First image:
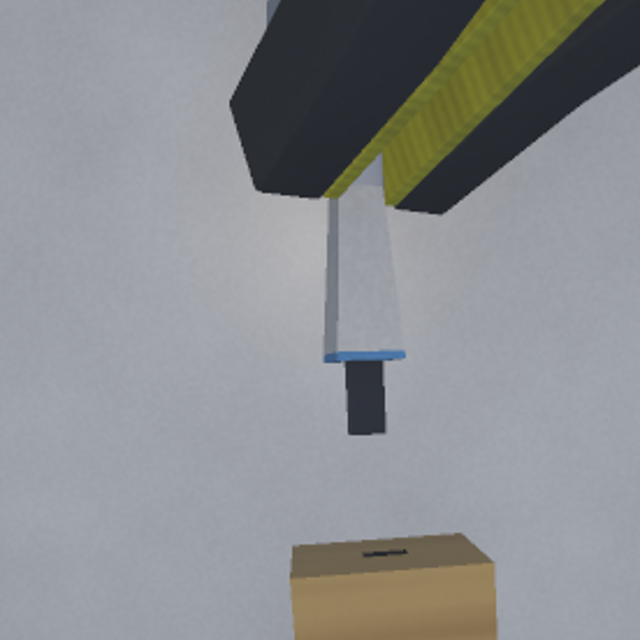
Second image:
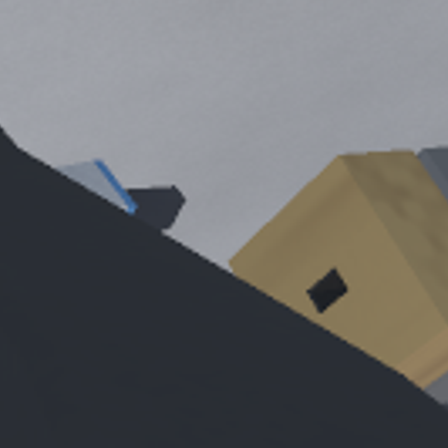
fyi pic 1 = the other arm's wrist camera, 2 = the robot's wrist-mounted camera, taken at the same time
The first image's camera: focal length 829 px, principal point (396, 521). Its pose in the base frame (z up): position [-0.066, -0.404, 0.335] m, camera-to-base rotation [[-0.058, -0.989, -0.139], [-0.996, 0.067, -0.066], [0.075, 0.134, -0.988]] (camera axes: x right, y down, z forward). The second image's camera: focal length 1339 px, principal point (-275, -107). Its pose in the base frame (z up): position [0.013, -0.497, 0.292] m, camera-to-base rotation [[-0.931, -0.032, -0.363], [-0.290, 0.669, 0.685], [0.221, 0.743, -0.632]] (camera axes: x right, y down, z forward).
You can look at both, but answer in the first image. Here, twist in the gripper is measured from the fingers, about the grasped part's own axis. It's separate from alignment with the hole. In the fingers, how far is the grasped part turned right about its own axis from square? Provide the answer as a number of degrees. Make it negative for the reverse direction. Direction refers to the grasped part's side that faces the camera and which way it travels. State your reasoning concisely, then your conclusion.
Across its tip, its midline runs from (350, 435) to (383, 433)
Square in the fingers, that would run from (353, 435) to (380, 433)
So it's rolled about 21° left
Final answer: -21

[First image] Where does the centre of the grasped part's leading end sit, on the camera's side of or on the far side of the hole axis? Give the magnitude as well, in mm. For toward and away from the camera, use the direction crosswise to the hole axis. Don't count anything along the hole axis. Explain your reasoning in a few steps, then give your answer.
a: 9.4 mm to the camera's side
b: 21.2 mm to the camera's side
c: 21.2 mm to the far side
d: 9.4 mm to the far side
The first image: tip at (367, 434), hole at (384, 553)
The second image: tip at (173, 207), hole at (327, 290)
Let g be the gap along the axis, d the offset away from the first image's camera, and s the offset to the right in the first image
s ≈ -1.1 mm
In the first image it looks 12.8 mm out along the axis: 0.98 g + 0.19 d = 12.8
In the second image it looks -8.6 mm across the axis (down is positive): -0.95 d - 0.33 s = -8.6
Solving: g = 11.2 mm, d = 9.4 mm
Final answer: d
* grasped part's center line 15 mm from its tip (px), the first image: (360, 290)
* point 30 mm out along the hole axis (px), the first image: (366, 235)
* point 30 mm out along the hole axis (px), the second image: (42, 326)
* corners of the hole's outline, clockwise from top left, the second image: (308, 292), (334, 269), (346, 289), (319, 311)
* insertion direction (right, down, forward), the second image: [0.93, 0.02, 0.38]
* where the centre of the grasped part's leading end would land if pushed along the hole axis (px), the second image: (270, 199)
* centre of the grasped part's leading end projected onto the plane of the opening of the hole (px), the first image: (373, 537)
